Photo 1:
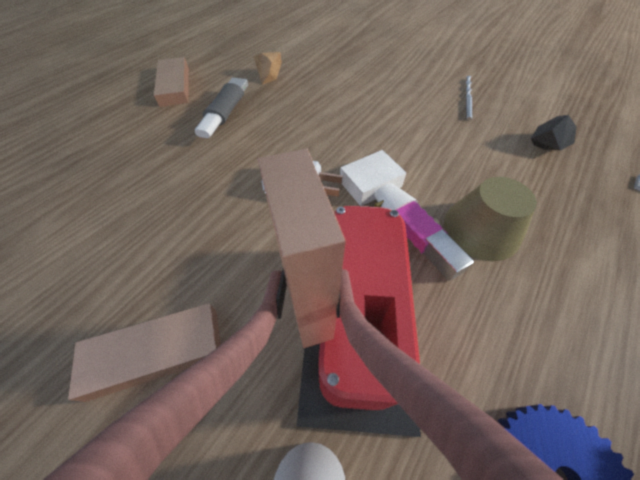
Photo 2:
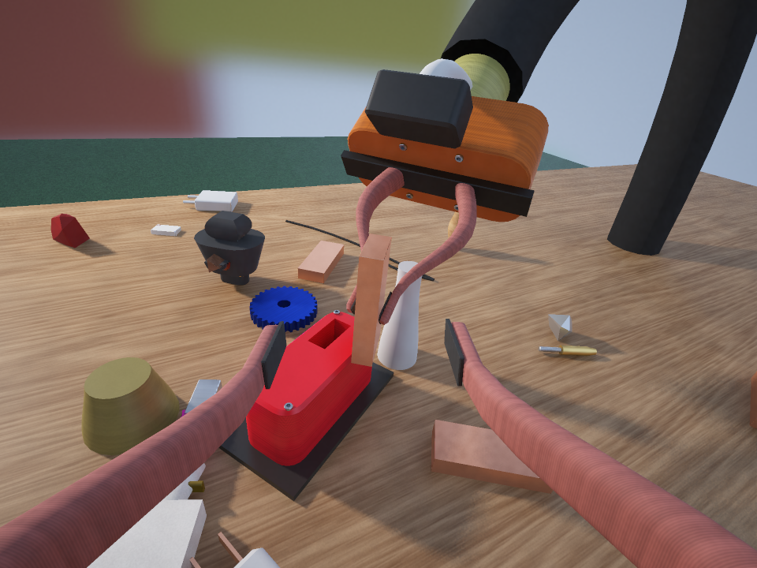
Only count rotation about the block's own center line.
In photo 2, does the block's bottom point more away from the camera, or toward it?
away
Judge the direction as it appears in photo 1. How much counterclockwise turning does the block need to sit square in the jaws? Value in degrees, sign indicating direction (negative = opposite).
-16
